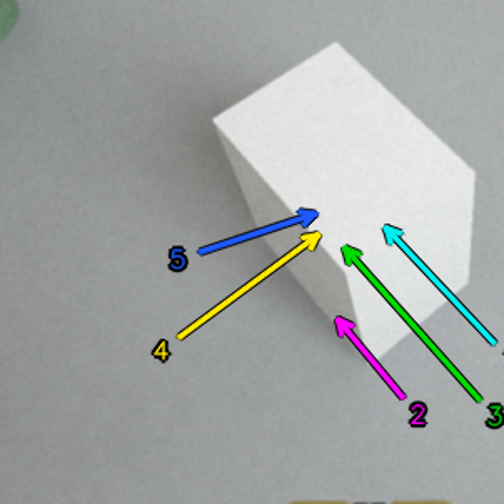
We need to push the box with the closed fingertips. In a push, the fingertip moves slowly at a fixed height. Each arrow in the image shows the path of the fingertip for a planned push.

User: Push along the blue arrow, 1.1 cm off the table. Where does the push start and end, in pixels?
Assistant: From (200, 251) to (314, 214)

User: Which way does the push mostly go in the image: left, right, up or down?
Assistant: right

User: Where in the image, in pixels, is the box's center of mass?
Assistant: (352, 209)

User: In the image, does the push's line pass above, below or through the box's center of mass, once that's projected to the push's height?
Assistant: Above it

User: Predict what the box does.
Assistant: It slides, and turns clockwise by about 30° (seen from above).
